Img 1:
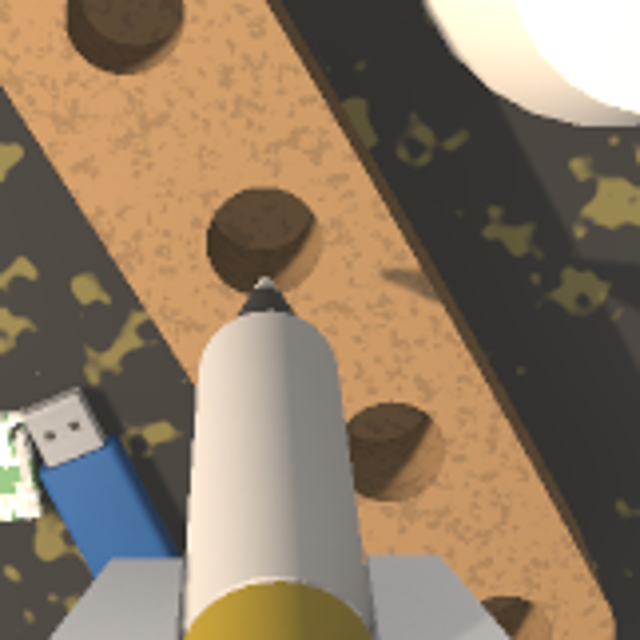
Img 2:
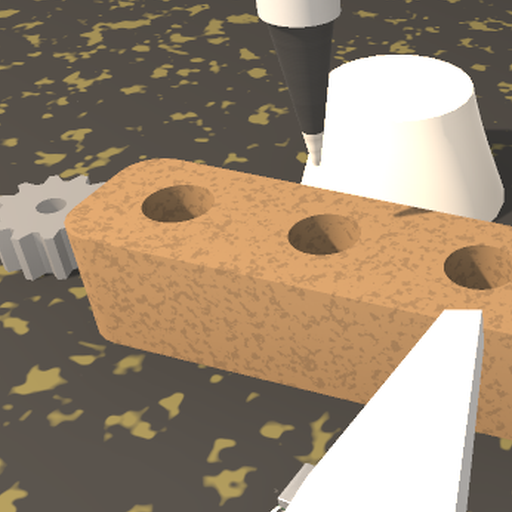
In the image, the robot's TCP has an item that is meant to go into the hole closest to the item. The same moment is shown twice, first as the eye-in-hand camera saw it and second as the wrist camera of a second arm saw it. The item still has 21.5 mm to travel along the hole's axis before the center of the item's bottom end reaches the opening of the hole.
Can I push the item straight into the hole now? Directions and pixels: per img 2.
Yes. It's lined up and straight, so push it straight in.
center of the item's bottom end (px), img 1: (265, 282)
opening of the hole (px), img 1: (264, 242)
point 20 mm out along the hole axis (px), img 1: (265, 279)
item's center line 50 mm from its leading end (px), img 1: (269, 404)
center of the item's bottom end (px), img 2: (316, 164)
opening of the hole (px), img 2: (324, 233)
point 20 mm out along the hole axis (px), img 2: (317, 169)
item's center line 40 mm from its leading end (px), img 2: (299, 11)
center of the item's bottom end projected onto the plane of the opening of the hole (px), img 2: (324, 233)
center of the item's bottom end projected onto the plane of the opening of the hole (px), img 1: (264, 242)
